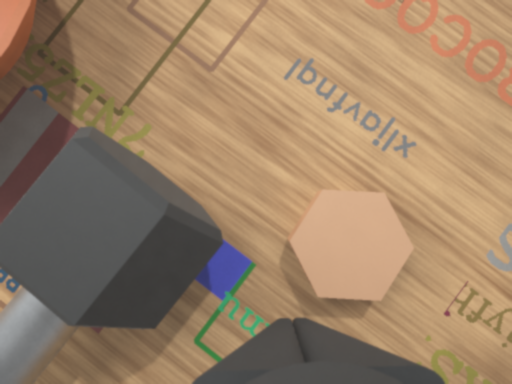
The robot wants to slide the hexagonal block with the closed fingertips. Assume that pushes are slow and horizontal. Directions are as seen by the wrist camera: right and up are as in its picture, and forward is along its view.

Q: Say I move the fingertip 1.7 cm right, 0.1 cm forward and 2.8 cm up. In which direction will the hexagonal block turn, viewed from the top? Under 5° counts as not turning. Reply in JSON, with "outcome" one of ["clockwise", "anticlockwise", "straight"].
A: {"outcome": "straight"}

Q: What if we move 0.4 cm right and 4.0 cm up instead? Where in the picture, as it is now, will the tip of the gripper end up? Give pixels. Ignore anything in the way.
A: (302, 236)
